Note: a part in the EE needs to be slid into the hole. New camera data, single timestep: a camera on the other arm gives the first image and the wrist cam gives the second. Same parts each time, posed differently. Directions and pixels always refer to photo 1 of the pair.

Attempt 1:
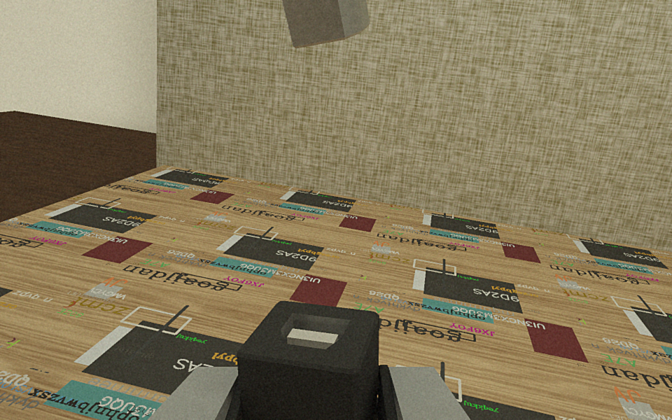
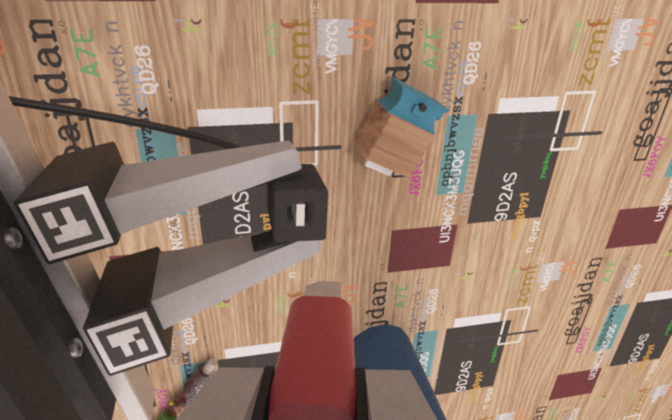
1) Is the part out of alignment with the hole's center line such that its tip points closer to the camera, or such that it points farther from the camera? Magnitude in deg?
10° farther
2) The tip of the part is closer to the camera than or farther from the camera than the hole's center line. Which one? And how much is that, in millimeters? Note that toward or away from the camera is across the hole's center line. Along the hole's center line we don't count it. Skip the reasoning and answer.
1.3 mm closer
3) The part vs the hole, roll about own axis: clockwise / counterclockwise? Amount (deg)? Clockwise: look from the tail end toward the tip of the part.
0°

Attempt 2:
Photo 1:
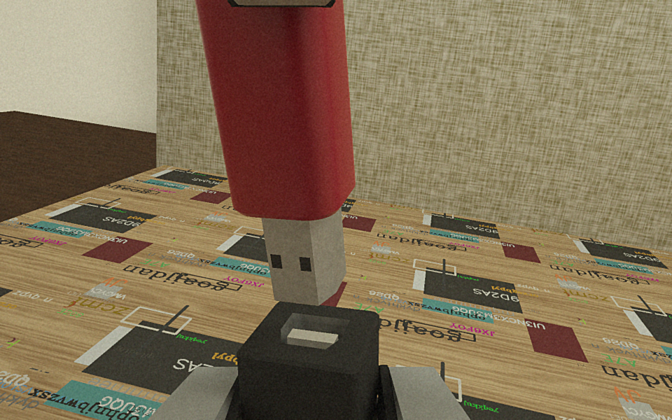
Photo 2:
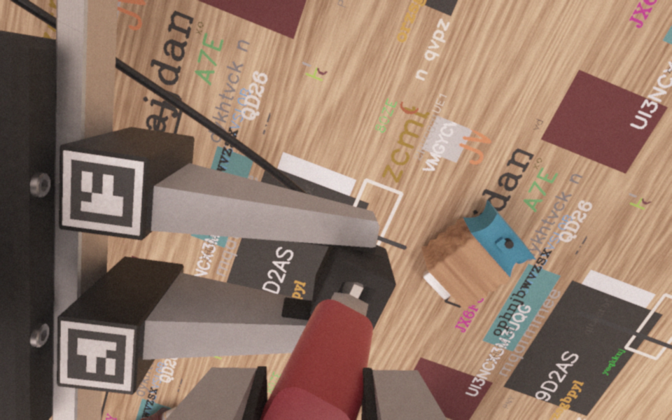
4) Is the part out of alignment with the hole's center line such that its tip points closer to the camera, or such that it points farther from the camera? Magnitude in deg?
8° farther
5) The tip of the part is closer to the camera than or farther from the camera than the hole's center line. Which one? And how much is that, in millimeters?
2.1 mm closer
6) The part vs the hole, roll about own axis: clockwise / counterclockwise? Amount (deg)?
3° clockwise

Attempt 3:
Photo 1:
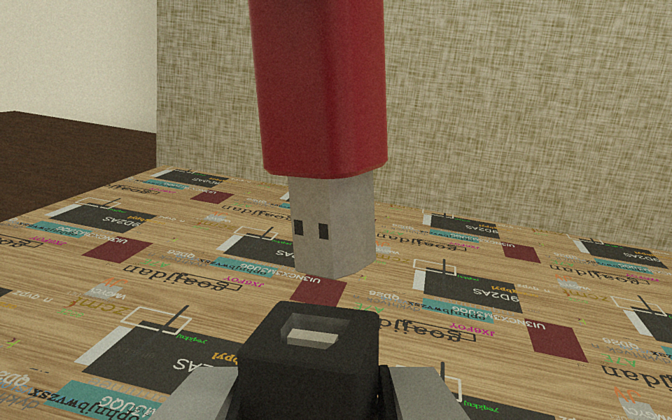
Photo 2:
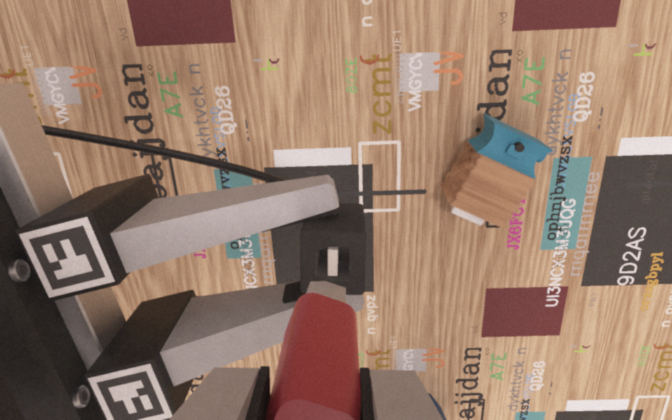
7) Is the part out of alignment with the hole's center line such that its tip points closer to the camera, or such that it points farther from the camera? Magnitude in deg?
2° closer
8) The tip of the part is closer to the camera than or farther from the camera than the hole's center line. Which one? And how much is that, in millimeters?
2.6 mm closer
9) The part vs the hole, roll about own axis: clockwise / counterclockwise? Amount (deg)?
19° clockwise
